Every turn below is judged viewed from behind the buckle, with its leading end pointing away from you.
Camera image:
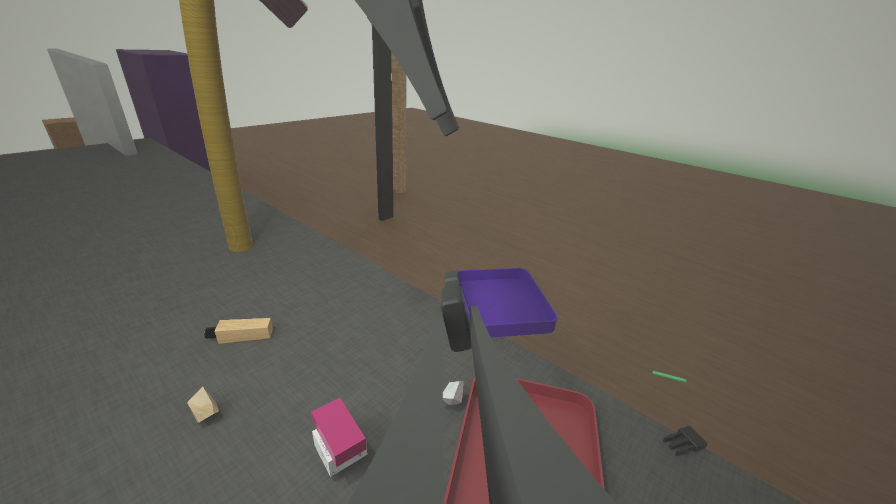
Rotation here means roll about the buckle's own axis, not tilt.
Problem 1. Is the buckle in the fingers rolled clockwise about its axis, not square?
no
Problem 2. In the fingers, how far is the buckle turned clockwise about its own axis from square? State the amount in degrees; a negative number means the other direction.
-12.3
